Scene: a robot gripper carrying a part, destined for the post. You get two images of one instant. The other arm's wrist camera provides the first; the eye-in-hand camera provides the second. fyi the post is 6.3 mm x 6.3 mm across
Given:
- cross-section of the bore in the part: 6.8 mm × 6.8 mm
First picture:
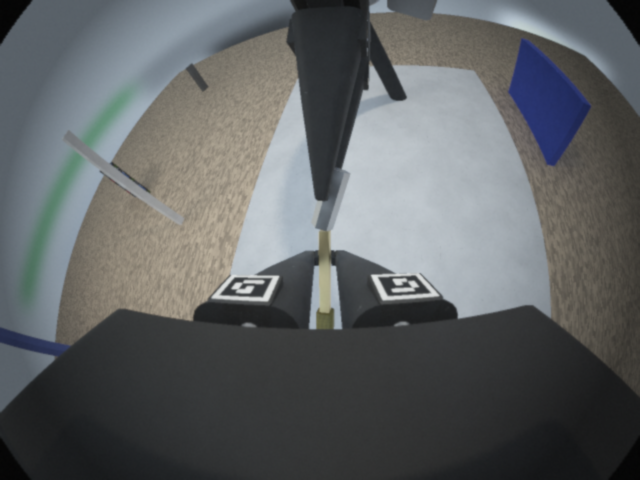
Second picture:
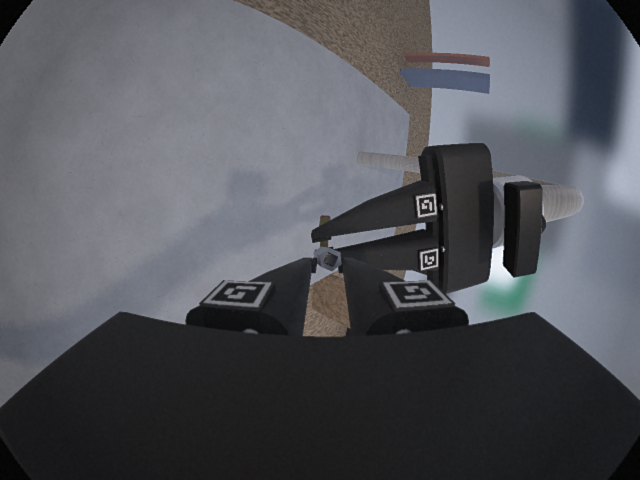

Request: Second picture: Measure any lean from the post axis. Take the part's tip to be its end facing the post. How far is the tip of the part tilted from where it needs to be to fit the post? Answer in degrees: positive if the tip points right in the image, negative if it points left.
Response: -8°

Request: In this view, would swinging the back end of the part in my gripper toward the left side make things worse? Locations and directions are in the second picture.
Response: No

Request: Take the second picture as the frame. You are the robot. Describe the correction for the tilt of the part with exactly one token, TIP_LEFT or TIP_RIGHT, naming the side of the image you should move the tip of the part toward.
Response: TIP_RIGHT

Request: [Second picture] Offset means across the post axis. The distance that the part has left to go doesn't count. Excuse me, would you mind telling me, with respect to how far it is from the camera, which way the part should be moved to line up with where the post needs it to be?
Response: Nearer the camera

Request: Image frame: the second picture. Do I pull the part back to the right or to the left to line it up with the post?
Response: right

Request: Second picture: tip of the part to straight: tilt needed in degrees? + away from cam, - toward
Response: -19°

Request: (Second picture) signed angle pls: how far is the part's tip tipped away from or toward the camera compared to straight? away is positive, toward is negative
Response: +19°

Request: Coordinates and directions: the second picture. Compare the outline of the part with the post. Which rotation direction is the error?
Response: Clockwise
